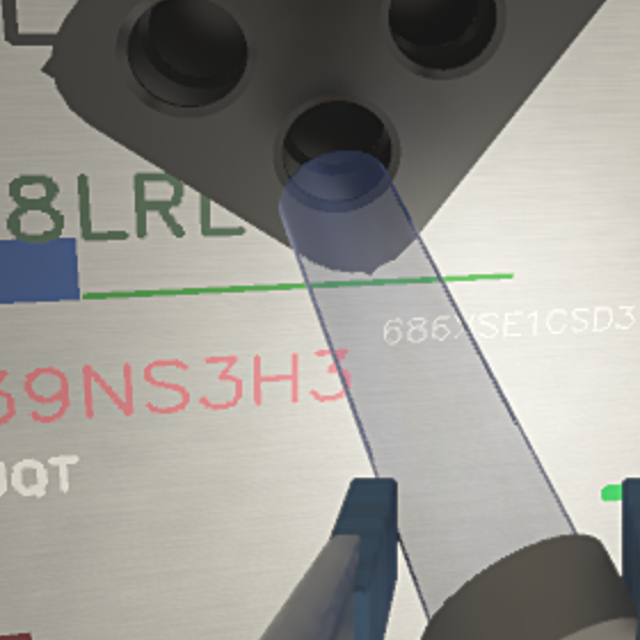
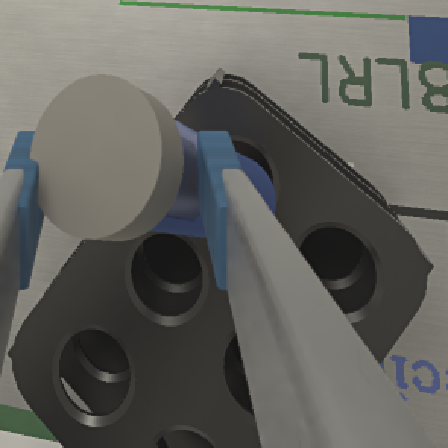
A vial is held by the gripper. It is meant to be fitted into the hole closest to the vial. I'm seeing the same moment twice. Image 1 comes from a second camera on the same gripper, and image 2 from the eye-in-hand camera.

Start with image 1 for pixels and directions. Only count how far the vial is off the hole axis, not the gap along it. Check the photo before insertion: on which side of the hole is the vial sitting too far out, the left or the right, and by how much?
The left, 1.1 mm
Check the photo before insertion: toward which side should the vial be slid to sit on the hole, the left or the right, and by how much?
The right, 1.1 mm
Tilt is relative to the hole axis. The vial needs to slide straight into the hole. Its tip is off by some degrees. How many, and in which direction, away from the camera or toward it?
19 degrees, toward the camera.
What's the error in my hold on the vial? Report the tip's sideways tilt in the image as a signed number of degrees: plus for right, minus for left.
-15°
